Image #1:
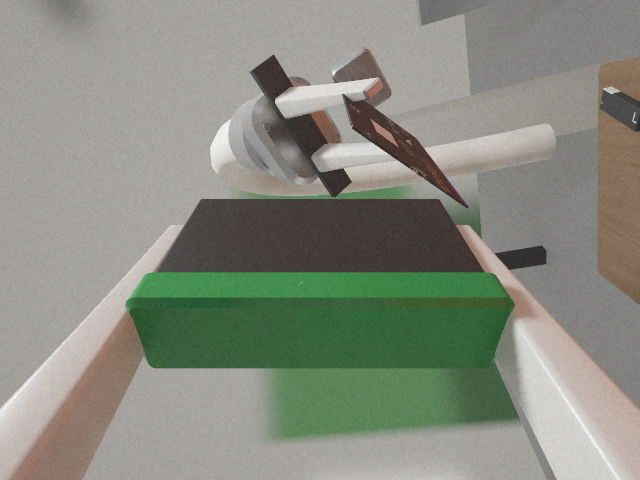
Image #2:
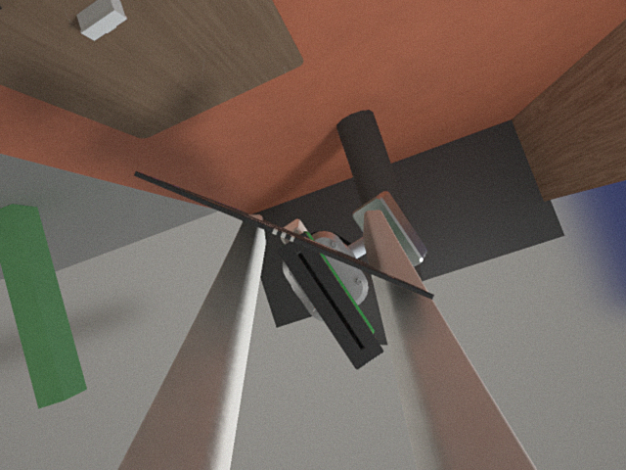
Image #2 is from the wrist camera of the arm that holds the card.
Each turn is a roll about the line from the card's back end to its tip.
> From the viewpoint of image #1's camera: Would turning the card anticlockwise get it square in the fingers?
No
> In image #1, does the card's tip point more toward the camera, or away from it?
Toward
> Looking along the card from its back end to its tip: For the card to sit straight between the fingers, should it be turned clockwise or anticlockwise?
Anticlockwise
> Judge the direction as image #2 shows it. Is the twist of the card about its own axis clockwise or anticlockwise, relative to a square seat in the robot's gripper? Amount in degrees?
25° clockwise
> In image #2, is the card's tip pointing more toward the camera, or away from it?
Away
